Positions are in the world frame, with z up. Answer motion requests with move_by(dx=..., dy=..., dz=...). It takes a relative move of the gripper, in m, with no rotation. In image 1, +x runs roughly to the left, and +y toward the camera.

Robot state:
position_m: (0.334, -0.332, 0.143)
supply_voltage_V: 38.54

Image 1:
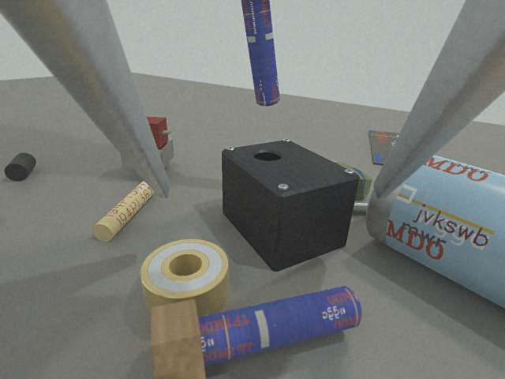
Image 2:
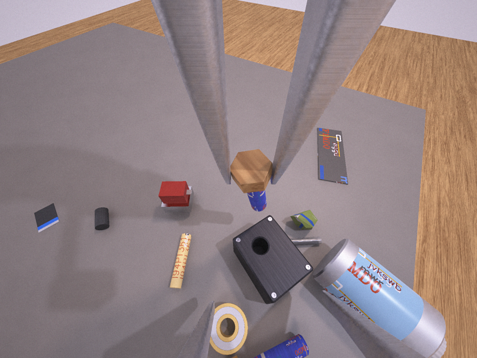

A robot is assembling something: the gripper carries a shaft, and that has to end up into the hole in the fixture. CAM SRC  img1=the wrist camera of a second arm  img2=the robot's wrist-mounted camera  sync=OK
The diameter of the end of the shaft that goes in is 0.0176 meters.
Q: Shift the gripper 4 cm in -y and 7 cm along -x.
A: move_by(dx=-0.070, dy=-0.040, dz=0.000)
